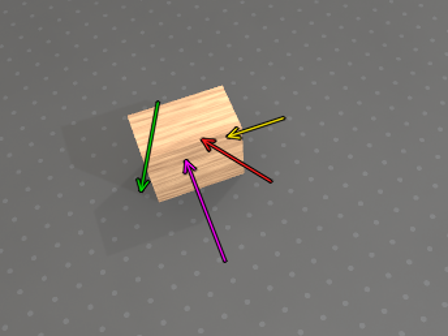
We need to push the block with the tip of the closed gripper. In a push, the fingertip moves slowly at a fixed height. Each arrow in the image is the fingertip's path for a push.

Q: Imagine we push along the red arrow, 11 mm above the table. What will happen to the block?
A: It slides, and turns counterclockwise by about 45° (seen from above).
